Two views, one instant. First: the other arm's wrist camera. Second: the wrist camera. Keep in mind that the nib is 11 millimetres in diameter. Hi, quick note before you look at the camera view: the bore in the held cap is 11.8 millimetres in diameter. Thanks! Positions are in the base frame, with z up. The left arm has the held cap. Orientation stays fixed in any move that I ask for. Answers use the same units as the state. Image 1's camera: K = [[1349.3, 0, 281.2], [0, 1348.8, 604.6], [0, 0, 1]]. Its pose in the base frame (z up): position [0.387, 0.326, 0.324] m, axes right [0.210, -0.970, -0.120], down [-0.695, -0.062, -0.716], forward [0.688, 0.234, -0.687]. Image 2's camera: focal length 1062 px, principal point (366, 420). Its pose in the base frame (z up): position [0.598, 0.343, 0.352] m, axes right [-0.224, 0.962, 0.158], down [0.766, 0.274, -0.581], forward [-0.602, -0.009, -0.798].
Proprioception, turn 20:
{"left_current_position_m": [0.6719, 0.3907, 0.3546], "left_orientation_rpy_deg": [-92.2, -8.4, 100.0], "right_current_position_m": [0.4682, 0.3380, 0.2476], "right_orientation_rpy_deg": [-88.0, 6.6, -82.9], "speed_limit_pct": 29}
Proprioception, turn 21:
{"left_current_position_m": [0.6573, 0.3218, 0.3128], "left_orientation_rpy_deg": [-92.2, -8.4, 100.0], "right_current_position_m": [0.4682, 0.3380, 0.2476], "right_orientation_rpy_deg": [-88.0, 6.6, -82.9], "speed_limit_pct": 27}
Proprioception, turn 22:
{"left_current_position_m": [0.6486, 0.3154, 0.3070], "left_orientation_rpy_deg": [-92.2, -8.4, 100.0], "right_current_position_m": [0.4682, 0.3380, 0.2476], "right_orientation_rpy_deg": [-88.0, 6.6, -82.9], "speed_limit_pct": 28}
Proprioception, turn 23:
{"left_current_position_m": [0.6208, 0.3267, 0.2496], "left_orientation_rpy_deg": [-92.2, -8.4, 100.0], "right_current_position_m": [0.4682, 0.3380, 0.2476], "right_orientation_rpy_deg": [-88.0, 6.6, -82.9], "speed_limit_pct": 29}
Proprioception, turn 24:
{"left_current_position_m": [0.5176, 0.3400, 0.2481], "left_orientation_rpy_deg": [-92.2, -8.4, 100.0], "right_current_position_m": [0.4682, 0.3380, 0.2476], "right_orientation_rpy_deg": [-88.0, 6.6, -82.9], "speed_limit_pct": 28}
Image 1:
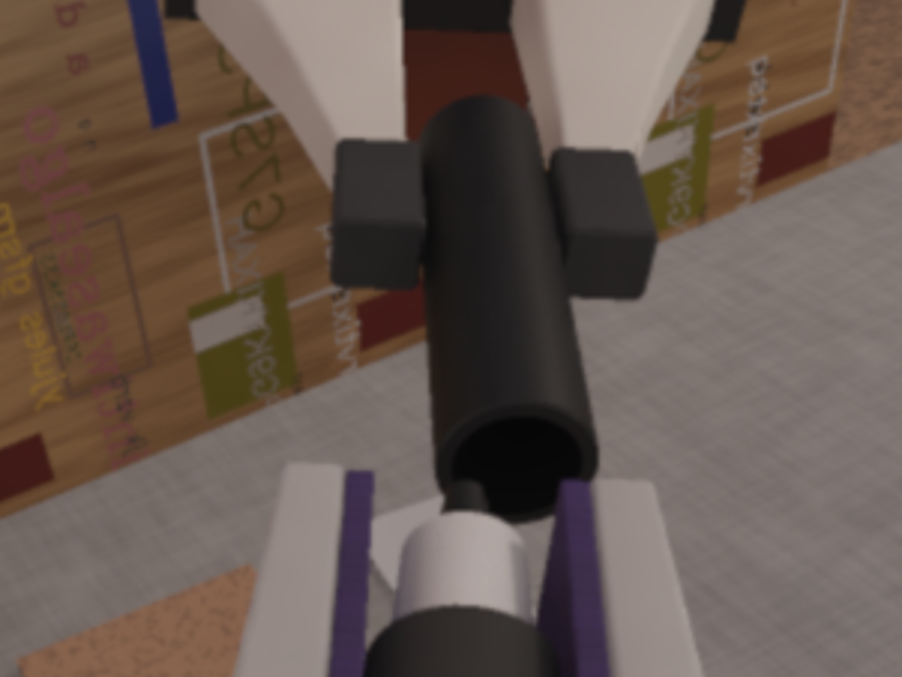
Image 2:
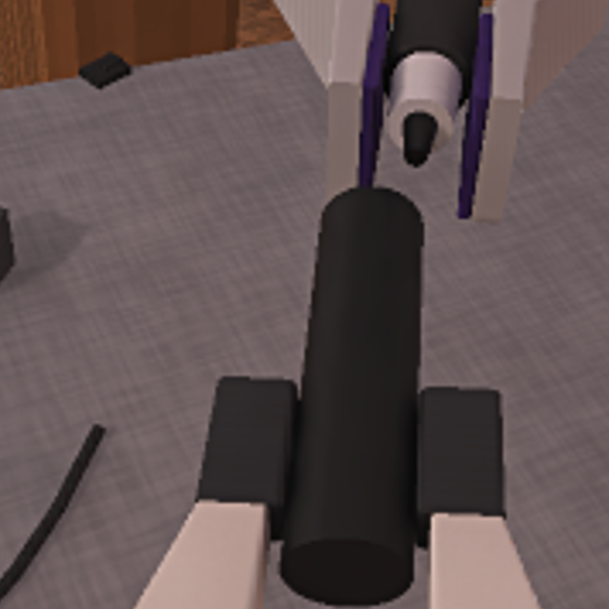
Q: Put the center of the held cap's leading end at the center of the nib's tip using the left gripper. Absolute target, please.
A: [0.5070, 0.3433, 0.2534]
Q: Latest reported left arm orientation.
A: [-92.2, -8.4, 100.0]
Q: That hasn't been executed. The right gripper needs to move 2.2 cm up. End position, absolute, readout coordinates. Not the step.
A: [0.4682, 0.3380, 0.2696]
